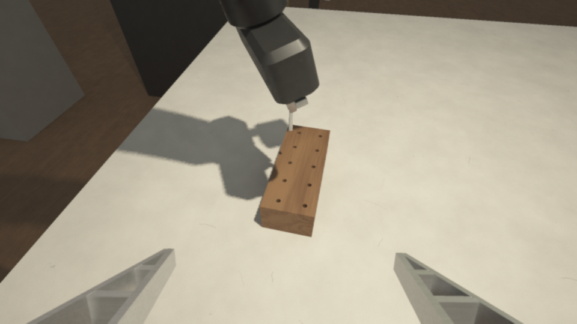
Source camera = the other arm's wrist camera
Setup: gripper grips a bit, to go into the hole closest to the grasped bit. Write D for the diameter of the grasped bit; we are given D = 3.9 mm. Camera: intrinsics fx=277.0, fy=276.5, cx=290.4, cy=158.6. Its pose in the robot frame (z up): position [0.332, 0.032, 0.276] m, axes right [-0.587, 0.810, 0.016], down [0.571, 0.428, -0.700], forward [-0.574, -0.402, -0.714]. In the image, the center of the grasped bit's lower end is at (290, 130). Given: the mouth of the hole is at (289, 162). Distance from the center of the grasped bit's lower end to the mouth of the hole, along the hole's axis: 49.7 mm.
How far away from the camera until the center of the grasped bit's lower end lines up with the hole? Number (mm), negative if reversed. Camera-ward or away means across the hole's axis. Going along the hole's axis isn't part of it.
0

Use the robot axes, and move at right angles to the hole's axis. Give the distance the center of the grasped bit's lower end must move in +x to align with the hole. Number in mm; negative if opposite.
0

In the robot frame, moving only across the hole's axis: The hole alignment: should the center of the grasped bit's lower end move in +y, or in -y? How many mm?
0 mm

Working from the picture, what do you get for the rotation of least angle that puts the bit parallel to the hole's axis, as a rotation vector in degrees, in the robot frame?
[0, 0, 0]

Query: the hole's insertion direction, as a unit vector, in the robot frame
[0.00, 0.00, -1.00]

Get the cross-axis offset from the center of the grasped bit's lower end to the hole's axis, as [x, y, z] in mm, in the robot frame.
[-0.1, -0.1, 0.0]

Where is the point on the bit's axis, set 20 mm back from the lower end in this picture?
(290, 114)

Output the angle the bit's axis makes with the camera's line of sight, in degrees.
50.3 degrees

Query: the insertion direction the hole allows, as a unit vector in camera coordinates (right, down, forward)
[-0.02, 0.70, 0.71]

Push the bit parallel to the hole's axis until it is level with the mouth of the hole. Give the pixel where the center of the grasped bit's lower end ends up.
(289, 162)
